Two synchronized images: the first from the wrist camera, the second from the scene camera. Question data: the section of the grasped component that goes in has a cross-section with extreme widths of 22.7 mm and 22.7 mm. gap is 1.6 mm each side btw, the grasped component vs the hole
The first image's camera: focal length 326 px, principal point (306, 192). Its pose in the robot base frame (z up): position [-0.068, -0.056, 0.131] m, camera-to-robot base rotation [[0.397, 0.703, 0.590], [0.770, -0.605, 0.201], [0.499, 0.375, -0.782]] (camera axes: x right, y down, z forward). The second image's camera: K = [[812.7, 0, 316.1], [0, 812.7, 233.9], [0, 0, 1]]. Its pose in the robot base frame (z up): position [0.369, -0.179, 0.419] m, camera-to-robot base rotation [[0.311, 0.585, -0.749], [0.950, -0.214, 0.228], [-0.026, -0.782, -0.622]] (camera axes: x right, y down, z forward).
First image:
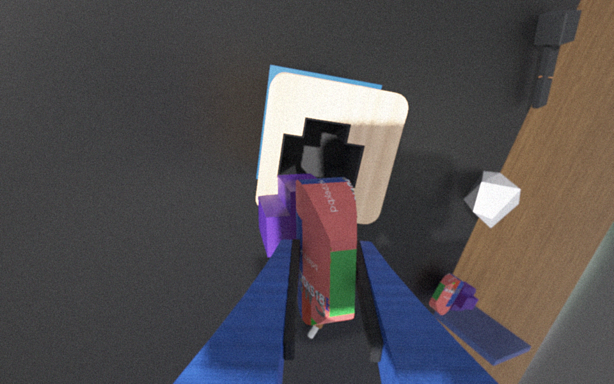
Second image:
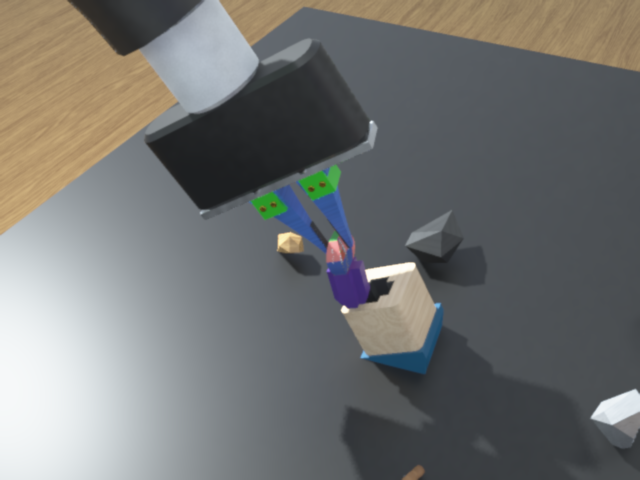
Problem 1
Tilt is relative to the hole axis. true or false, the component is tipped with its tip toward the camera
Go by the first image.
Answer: false
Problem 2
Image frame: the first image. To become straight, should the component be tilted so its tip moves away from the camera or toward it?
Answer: It should be tilted so its tip moves toward the camera.
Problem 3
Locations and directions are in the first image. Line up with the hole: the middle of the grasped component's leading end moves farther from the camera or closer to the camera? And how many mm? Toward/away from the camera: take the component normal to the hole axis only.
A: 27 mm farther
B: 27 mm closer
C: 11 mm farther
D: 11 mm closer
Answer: D
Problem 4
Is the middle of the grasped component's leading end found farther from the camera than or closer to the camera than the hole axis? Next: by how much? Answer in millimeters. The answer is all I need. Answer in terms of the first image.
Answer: Farther, 11 mm
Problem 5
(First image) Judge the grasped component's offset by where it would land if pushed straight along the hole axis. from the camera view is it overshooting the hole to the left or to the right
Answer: to the left
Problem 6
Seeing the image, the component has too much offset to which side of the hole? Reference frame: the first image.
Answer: The left
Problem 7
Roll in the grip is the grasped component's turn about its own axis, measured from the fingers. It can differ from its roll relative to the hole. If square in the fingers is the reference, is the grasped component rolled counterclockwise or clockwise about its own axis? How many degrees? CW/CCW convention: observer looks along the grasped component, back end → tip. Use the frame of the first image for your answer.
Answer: Counterclockwise, 1°
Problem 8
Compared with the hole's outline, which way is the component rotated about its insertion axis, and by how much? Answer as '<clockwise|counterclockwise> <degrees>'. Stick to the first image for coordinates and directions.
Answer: counterclockwise 9
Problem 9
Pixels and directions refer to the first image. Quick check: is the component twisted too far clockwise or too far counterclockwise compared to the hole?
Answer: counterclockwise
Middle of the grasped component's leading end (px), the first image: (290, 203)
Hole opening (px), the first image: (320, 161)
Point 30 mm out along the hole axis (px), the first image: (334, 193)
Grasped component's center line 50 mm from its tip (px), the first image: (340, 274)
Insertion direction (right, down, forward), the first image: [-0.08, -0.35, 0.93]
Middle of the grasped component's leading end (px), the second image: (354, 302)
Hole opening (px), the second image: (374, 290)
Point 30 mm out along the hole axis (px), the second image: (355, 255)
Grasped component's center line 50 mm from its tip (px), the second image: (336, 236)
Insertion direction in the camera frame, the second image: [0.43, 0.79, 0.43]
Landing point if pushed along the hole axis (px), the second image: (357, 306)
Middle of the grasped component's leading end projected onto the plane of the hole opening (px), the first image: (289, 199)
